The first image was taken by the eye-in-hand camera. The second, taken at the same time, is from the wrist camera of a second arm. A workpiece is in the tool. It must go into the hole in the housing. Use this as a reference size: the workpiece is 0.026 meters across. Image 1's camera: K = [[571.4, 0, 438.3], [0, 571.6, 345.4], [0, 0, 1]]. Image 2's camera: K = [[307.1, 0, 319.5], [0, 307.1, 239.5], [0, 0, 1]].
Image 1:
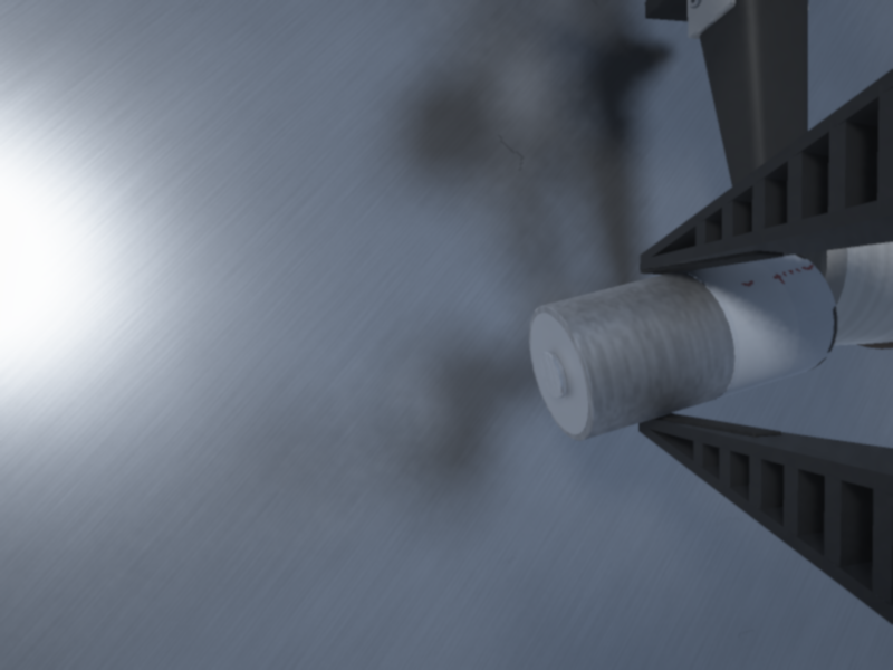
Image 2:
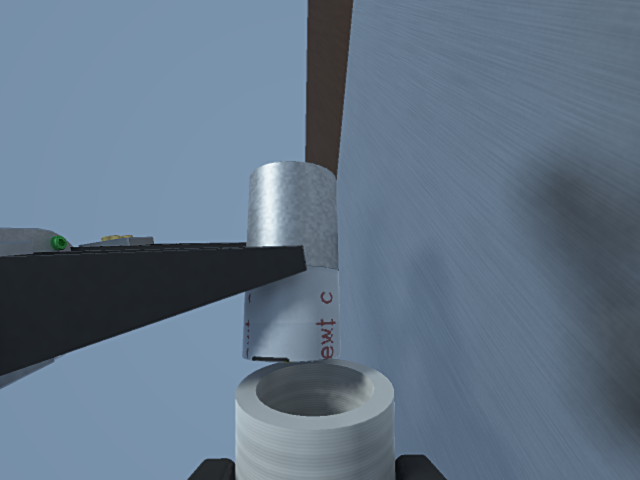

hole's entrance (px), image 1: (772, 265)
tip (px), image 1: (781, 310)
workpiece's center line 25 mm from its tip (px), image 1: (673, 340)
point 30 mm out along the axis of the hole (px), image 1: (644, 269)
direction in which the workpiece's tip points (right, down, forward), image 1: [0.95, -0.25, 0.18]
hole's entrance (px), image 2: (315, 384)
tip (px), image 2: (292, 355)
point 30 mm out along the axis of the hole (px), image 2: (314, 256)
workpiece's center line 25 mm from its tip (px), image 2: (292, 262)
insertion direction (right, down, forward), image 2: [0.01, 1.00, -0.03]
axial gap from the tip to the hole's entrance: 3.6 mm
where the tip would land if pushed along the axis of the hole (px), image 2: (292, 369)
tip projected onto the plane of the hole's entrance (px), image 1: (797, 309)

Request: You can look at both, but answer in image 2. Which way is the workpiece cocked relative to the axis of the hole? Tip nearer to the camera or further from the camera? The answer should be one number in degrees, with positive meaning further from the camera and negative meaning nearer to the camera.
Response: -11

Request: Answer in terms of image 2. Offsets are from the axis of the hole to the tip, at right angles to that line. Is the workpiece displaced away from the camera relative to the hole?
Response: Yes

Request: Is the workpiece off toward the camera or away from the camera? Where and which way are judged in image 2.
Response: away from the camera

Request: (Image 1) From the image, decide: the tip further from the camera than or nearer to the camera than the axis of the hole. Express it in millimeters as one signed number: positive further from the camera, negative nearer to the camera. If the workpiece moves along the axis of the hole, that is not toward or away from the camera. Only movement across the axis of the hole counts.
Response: -6.6

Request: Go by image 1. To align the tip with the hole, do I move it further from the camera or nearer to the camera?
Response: further
